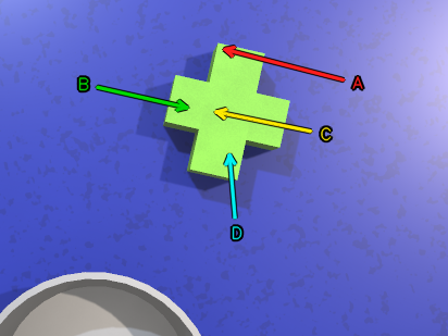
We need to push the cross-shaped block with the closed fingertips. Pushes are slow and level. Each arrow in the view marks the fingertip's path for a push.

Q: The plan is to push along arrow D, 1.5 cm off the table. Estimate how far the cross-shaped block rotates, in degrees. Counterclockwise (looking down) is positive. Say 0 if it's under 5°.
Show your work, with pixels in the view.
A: The push goes from (234, 217) to (229, 155).
In the view, it goes mostly up.
The center of mass is at (224, 113).
The push's line passes through the center of mass.
Pushing up, through the center of mass, slides it with almost no turn.
Answer: 0
